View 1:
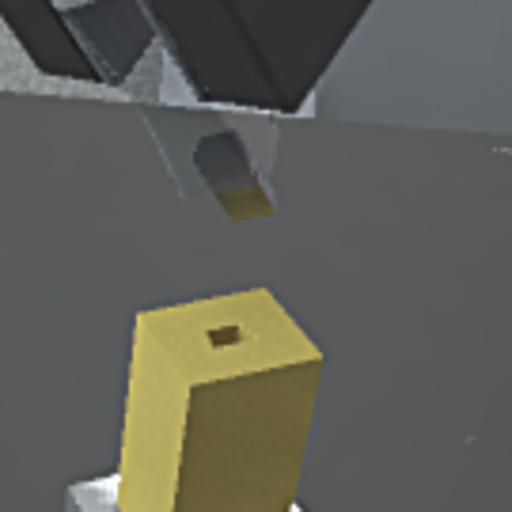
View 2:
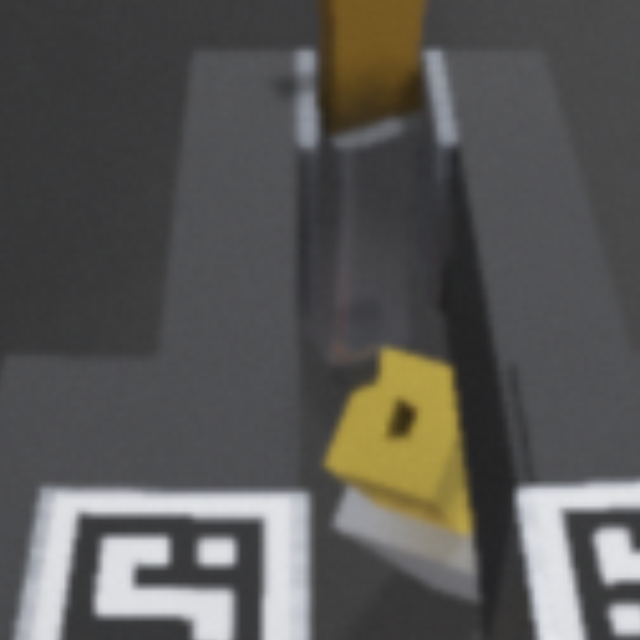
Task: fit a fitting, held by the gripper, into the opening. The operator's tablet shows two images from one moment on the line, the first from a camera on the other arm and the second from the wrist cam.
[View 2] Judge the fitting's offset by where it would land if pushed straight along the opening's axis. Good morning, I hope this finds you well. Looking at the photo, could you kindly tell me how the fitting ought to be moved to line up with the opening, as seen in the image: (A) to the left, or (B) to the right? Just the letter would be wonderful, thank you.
B
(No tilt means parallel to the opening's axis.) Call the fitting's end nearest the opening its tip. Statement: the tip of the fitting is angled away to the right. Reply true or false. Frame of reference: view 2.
false
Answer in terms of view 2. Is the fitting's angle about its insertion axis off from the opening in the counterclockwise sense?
No.
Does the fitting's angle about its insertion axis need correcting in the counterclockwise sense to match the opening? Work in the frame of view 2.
Yes.
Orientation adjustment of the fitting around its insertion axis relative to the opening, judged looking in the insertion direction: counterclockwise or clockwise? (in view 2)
counterclockwise
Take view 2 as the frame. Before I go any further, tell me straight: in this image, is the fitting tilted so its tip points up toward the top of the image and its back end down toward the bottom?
No
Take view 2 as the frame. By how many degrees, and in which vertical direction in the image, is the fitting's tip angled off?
30° down
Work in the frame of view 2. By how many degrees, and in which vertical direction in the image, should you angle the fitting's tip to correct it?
30° up
